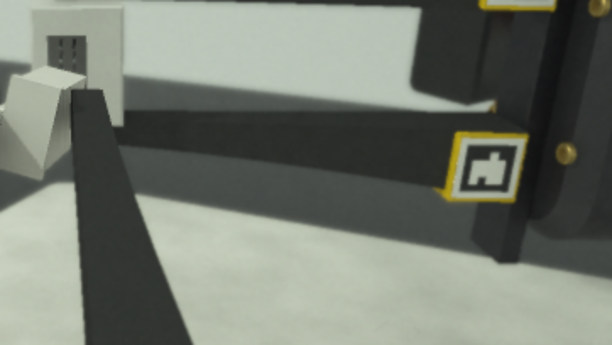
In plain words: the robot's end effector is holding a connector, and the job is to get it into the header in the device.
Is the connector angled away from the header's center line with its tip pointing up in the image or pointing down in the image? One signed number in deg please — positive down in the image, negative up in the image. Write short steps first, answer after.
Tip at [58, 107]
20 mm back along its center line: [30, 124]
If it were straight, that would be at [54, 140]
The difference has a component of 14.5 px up in the image
At about 5.4 px/mm, that's 14.5 / 5.4 = 2.7 mm
Its back end leans asin(2.7 / 20) = 8° that way, so its tip points down in the image
=> 8
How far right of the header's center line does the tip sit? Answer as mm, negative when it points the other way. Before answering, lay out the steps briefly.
Tip at [58, 107], header at [67, 69]
Gap along the axis ≈ 21.1 mm
Pushed straight in, it lands at [61, 79]
Its miss has a component of 5.8 px left
Scale that way ≈ 4.48 px/mm
Offset = 5.8 / 4.48 = 1.3 mm
=> -1.3
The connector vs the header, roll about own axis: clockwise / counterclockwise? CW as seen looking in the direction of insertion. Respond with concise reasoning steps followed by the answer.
Across its tip, its midline runs from [38, 101] to [78, 112]
Matched to the header, that would run from [37, 106] to [79, 108]
So it's rolled about 13° clockwise
=> Clockwise
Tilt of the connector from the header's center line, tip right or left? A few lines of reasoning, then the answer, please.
Tip at [58, 107]
20 mm back along its center line: [30, 124]
If it were straight, that would be at [54, 140]
The difference has a component of 23.5 px left
At about 5.69 px/mm, that's 23.5 / 5.69 = 4.1 mm
Its back end leans asin(4.1 / 20) = 12° that way, so its tip points right
=> Right
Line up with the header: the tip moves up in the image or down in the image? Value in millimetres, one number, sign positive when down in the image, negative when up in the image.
-2.4
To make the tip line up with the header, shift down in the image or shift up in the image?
Up
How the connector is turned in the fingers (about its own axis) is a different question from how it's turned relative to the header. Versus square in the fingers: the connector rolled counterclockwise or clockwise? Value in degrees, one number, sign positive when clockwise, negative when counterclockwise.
13
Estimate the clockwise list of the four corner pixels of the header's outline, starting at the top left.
[46, 35], [86, 35], [87, 101], [48, 102]
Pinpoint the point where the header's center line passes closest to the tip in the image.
[64, 95]
